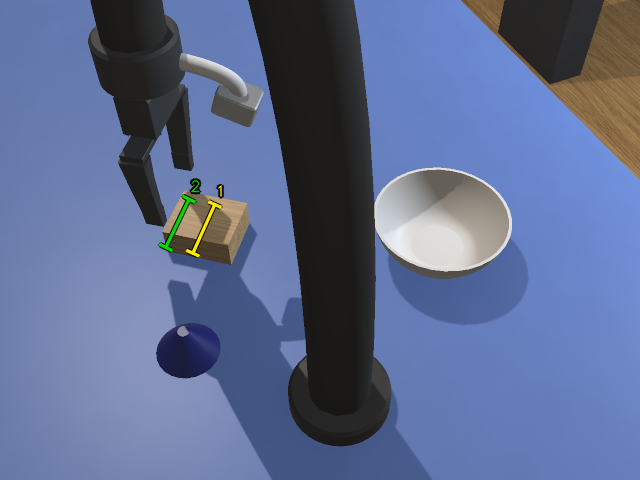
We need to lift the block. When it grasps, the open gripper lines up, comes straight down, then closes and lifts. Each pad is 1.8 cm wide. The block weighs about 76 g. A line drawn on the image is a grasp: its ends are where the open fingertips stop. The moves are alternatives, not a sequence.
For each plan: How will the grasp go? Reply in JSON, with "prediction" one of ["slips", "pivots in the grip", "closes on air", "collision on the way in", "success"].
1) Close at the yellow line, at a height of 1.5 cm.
{"prediction": "success"}
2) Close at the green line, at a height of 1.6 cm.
{"prediction": "success"}
